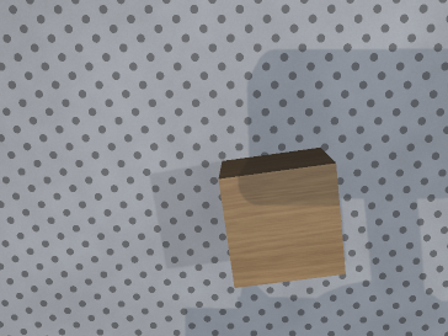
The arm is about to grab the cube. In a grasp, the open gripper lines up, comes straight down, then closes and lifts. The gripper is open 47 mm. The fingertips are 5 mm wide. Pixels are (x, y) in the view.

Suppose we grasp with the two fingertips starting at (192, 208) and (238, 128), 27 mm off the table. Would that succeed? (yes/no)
no
